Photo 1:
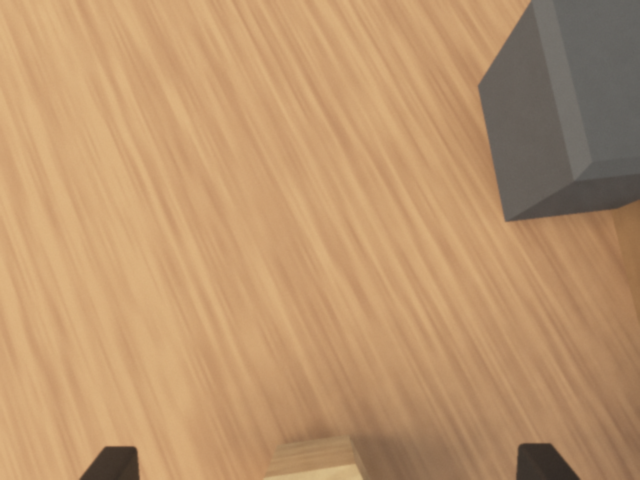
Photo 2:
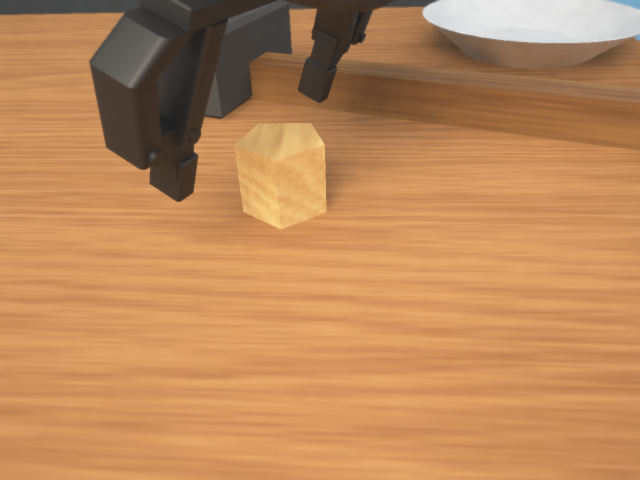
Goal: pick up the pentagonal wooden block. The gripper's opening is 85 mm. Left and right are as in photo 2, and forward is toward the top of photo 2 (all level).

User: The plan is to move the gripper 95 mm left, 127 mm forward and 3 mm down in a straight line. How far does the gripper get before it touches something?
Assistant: About 64 mm
